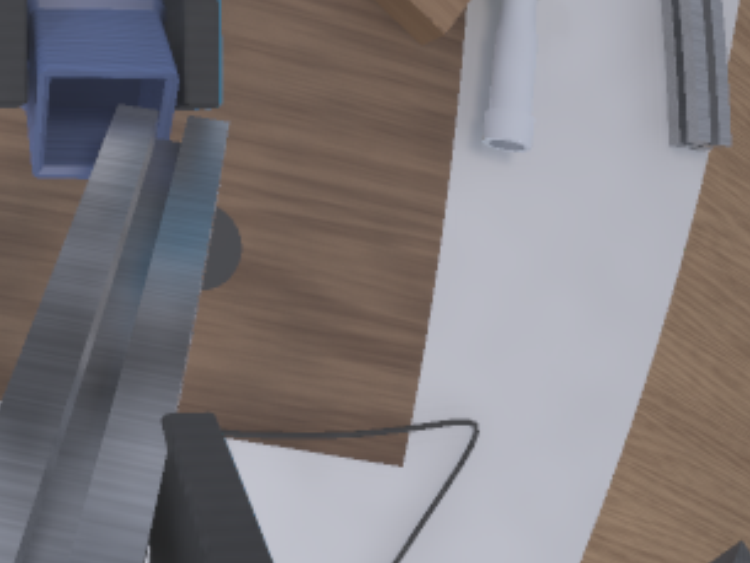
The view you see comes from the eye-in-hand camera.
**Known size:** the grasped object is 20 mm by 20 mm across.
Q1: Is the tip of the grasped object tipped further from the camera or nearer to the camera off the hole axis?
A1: Further

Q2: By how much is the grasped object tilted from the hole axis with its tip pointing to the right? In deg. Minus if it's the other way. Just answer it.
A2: 14

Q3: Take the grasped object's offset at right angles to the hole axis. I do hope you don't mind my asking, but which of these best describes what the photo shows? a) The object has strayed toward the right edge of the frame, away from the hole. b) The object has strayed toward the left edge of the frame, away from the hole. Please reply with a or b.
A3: a

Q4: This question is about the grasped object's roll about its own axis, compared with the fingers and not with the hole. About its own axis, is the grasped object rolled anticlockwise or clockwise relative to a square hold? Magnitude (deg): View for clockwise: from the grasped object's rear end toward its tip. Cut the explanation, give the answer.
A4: 2 degrees clockwise

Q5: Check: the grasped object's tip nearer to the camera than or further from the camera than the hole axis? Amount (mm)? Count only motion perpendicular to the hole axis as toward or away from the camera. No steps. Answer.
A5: 6.0 mm further

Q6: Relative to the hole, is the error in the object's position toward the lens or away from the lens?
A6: Away from the lens

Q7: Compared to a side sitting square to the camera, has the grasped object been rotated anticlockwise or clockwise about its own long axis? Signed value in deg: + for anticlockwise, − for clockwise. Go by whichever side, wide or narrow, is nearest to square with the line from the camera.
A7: 7

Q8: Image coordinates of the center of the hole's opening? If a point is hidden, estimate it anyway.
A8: [103, 127]

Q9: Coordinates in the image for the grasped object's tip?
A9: [167, 161]

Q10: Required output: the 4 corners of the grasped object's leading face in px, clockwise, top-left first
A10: [118, 104], [229, 122], [214, 217], [109, 199]

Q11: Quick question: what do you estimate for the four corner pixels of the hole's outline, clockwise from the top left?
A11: [50, 80], [166, 82], [152, 170], [44, 169]

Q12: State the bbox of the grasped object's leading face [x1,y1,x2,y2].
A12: [109, 104, 229, 217]

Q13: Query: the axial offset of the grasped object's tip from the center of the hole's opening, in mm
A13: 6.1

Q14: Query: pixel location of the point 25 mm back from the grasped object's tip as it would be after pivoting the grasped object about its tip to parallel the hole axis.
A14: [190, 258]

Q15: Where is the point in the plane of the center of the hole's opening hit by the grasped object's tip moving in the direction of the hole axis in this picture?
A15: [162, 140]
